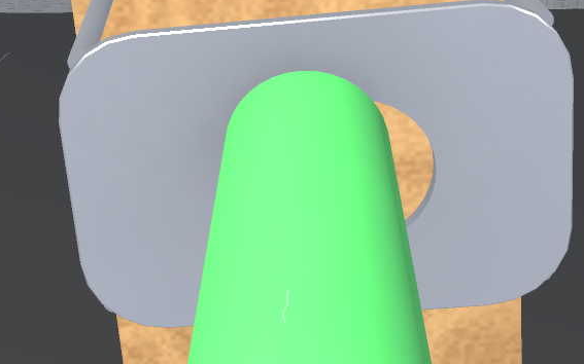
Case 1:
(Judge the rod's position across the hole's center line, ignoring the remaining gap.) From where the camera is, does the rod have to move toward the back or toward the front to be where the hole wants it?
back
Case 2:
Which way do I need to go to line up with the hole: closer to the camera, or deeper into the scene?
Deeper into the scene.
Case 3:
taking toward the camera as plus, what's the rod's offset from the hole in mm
+9.4 mm
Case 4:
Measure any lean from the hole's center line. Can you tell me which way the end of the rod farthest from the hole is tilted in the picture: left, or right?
Left
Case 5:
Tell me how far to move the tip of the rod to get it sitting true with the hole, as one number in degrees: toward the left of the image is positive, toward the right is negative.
4°
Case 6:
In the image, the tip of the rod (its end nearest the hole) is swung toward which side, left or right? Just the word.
right
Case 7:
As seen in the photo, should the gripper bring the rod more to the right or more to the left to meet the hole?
It should bring it more to the right.
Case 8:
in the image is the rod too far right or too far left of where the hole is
too far left
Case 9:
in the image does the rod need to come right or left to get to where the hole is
right
